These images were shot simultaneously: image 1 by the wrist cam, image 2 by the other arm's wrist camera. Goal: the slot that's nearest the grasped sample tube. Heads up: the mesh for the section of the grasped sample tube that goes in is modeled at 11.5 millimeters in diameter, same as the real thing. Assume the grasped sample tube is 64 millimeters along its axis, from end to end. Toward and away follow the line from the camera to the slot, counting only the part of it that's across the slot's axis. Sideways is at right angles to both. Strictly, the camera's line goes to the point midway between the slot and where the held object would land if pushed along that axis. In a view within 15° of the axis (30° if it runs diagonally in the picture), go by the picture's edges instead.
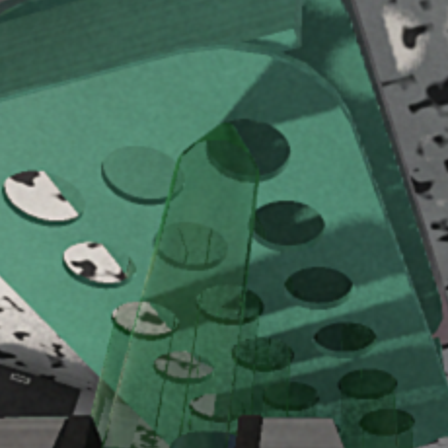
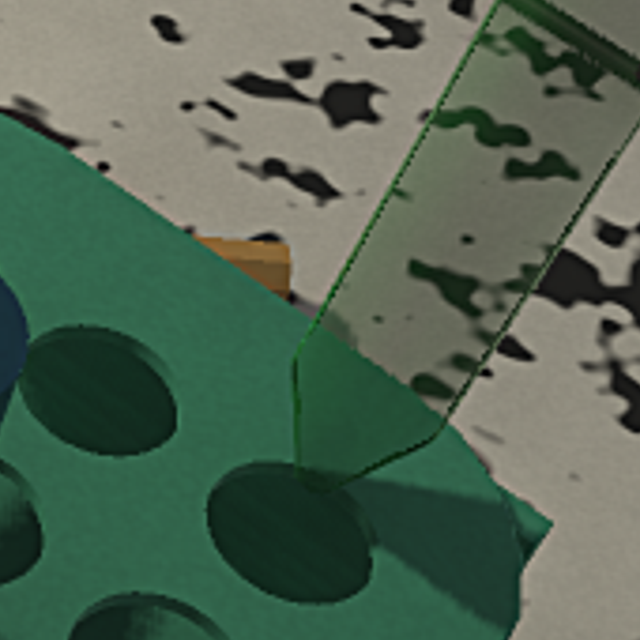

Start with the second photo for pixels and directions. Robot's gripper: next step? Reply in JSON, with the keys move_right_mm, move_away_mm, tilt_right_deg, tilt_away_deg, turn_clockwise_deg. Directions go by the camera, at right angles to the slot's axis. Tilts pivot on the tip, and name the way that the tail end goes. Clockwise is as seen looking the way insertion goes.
{"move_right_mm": 0.4, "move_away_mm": -5.4, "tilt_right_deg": -2, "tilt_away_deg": -4, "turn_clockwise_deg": 0}
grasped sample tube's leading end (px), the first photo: [225, 130]
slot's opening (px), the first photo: [248, 152]
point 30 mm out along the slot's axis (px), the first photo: [229, 314]
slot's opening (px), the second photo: [292, 531]
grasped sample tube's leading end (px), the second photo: [314, 479]
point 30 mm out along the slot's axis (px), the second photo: [438, 264]
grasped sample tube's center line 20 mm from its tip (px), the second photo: [422, 300]
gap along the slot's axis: 0.0003 m
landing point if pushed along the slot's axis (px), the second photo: [313, 481]
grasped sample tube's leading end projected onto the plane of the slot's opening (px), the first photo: [226, 129]
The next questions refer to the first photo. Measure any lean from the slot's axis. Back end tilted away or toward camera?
toward
